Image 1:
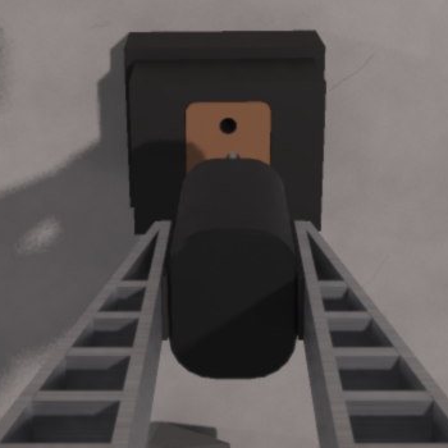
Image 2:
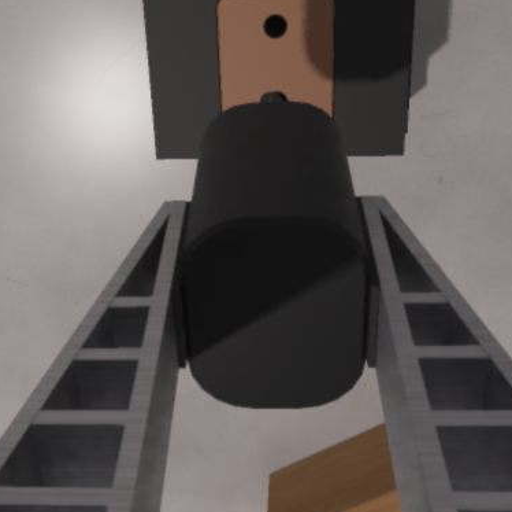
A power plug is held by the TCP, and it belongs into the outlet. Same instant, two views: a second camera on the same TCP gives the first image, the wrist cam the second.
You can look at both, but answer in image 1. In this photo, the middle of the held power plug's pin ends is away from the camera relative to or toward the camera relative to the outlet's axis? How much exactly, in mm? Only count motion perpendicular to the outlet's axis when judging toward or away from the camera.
6 mm toward
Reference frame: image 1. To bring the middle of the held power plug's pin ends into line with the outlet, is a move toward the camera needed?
No
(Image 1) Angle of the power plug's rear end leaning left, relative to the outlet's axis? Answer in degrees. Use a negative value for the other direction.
2
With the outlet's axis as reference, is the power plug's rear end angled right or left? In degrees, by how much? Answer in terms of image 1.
2 degrees left
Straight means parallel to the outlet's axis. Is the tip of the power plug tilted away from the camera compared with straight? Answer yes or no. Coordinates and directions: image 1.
yes
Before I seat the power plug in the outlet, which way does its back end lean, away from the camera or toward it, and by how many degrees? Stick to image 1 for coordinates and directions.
Toward the camera, by 4 degrees.
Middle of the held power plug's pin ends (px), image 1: x=232, y=191
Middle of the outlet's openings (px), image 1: x=228, y=152
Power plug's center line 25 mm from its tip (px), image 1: x=232, y=228
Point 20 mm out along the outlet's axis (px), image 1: x=230, y=177
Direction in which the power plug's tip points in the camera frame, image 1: [0.00, -0.21, 0.98]
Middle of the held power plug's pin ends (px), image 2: x=271, y=144
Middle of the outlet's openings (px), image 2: x=276, y=65
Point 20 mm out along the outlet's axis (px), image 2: x=273, y=87
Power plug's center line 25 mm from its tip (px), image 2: x=272, y=200
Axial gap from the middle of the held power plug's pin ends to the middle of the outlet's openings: 42 mm
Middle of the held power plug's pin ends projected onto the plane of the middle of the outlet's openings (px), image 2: x=277, y=88
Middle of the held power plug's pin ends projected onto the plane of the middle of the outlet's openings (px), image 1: x=227, y=136
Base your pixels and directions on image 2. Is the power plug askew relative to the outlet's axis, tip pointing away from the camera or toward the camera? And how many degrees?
4 degrees toward
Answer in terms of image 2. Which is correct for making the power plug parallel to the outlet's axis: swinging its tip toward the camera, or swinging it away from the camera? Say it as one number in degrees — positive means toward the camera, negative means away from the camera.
-4
